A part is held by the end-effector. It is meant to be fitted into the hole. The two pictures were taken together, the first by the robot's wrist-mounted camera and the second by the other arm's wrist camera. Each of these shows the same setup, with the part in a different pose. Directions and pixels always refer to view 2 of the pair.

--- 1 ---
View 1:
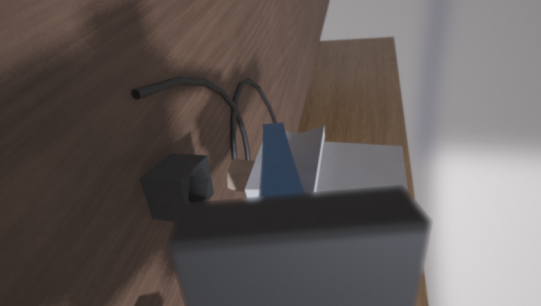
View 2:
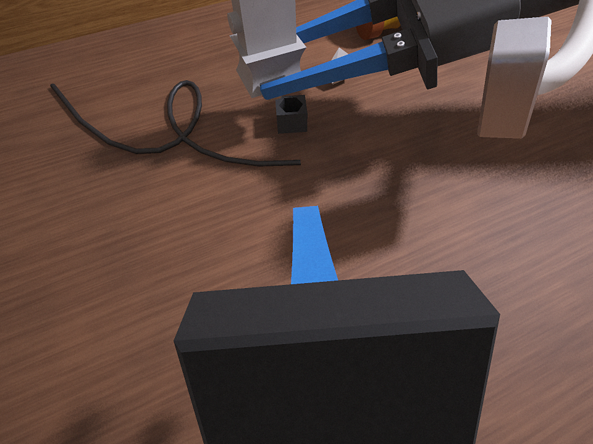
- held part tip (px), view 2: (272, 94)
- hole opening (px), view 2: (291, 104)

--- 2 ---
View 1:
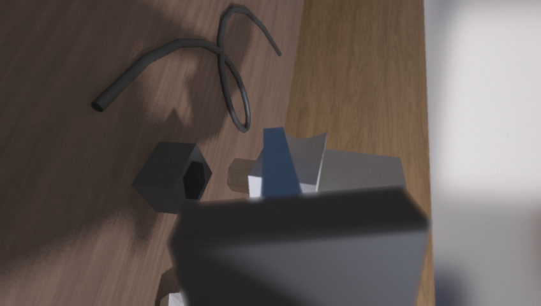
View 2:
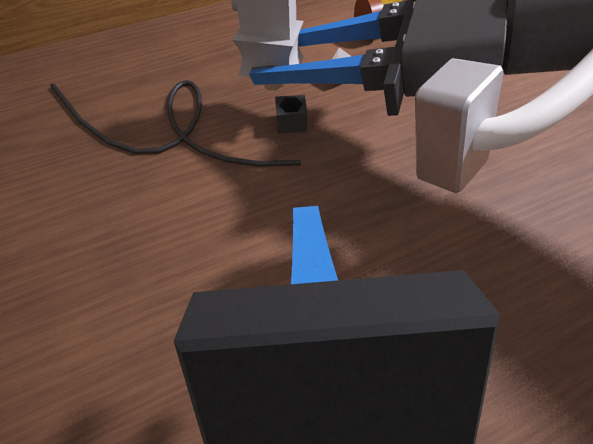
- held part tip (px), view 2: (273, 85)
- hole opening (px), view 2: (291, 104)

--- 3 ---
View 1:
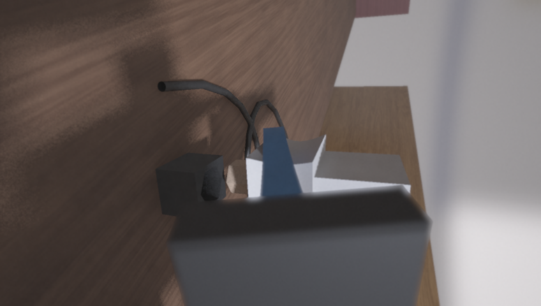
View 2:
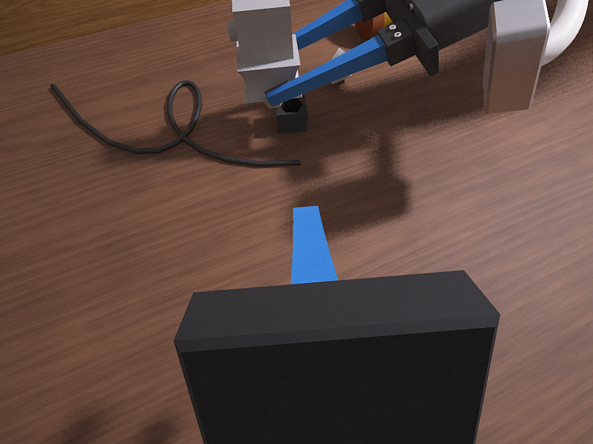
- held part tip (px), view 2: (273, 101)
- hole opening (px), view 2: (291, 104)

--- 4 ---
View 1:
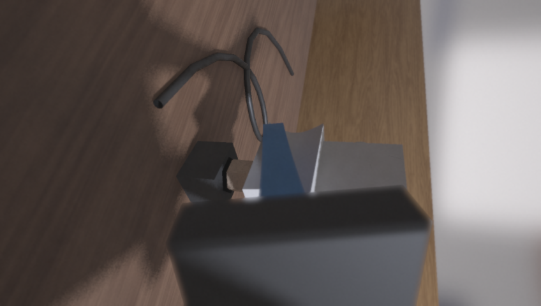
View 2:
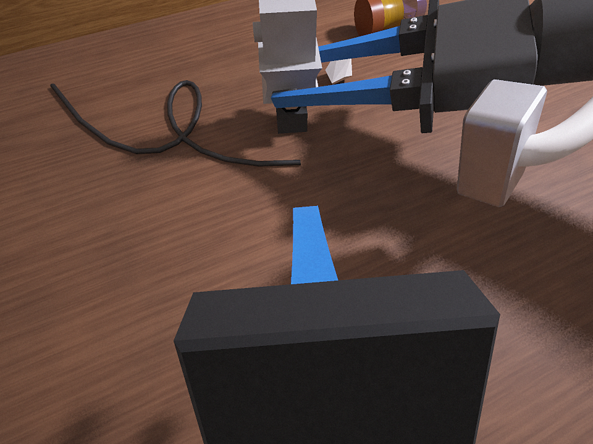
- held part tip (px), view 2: (290, 103)
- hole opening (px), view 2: (291, 104)

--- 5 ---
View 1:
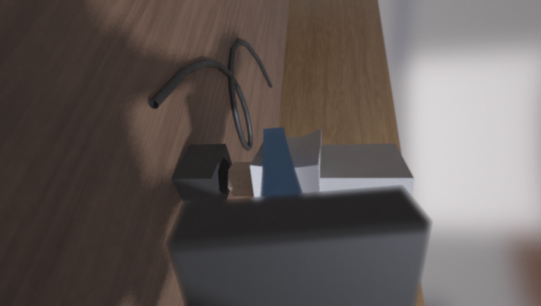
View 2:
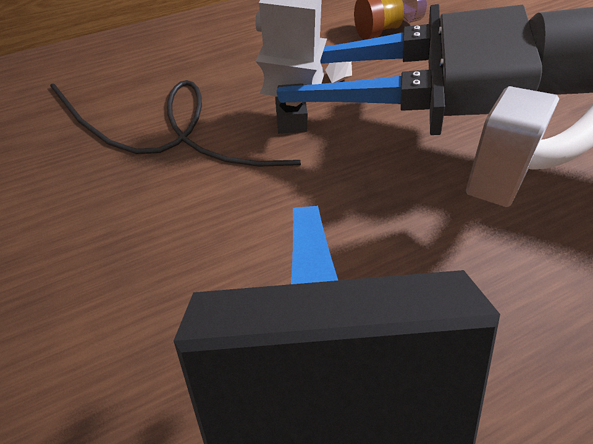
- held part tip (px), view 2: (293, 99)
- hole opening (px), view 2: (291, 104)
